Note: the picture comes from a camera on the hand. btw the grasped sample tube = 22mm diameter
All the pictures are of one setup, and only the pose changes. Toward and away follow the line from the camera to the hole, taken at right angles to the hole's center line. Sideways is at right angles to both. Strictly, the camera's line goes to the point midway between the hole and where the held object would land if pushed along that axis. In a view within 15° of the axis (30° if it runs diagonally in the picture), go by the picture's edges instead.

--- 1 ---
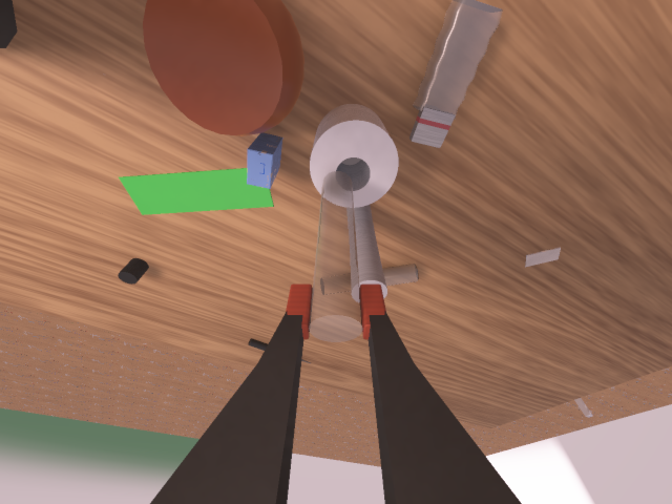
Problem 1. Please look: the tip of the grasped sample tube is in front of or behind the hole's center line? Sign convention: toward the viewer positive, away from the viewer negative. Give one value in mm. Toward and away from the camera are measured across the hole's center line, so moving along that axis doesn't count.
-5.8
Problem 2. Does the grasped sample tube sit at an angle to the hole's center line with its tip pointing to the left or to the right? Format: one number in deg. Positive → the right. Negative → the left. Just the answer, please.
1
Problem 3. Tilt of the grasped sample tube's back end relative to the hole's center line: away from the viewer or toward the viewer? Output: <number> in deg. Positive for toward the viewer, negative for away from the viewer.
-5
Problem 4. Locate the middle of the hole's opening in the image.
(352, 174)
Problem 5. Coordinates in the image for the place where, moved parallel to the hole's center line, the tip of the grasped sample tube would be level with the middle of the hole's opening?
(337, 183)
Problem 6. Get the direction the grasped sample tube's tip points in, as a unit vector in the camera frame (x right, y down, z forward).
[0.01, -0.70, 0.72]
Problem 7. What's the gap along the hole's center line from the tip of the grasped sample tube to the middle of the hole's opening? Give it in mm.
1.0 mm

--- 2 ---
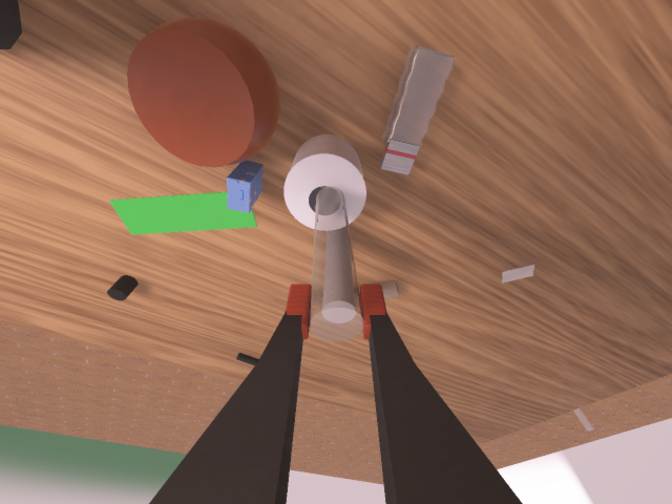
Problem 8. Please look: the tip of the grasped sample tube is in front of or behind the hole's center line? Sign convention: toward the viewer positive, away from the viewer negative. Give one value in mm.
2.5
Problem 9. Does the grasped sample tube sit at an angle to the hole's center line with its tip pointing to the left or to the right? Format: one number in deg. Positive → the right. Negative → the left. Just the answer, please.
-2
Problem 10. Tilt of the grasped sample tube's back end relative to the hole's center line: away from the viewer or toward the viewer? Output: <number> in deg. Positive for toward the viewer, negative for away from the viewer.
0
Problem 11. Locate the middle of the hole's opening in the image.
(324, 201)
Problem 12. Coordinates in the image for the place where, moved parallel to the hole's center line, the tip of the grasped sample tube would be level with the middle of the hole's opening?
(330, 198)
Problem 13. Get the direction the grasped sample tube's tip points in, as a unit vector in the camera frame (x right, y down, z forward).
[-0.04, -0.60, 0.80]
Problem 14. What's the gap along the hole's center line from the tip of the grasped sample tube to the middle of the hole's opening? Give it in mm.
0.9 mm

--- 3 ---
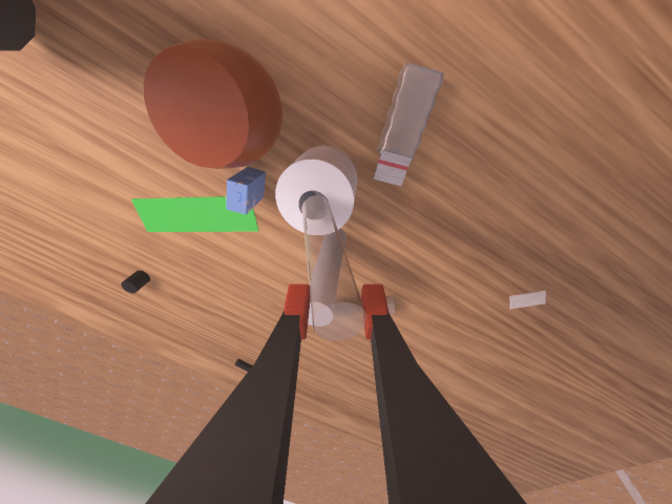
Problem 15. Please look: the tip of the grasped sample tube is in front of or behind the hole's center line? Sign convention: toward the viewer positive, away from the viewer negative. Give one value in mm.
1.7
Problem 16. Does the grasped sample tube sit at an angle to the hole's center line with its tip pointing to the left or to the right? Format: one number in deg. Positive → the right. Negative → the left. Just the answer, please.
-14
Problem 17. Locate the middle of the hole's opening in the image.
(313, 205)
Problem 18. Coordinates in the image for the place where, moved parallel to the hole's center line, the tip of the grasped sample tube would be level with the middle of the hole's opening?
(317, 205)
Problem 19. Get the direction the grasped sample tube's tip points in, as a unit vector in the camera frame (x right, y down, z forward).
[-0.15, -0.53, 0.83]
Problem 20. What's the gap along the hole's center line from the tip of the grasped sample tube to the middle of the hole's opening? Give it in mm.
6.1 mm

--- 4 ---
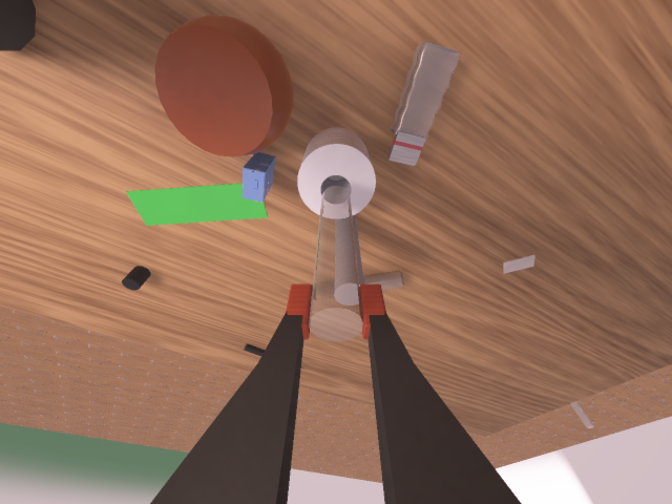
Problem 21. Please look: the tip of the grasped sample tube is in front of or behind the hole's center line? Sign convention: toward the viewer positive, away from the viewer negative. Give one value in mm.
0.0
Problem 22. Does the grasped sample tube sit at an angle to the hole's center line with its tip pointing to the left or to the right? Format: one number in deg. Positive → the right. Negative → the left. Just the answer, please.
0
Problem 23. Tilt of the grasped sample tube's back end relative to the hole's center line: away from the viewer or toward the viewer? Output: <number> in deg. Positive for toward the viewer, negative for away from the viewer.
0
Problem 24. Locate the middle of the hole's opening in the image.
(336, 190)
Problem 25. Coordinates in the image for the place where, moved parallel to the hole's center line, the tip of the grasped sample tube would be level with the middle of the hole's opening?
(336, 190)
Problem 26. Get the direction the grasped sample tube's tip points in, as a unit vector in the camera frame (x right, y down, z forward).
[0.00, -0.60, 0.80]
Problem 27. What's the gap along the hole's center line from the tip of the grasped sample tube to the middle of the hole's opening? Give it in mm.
15.8 mm
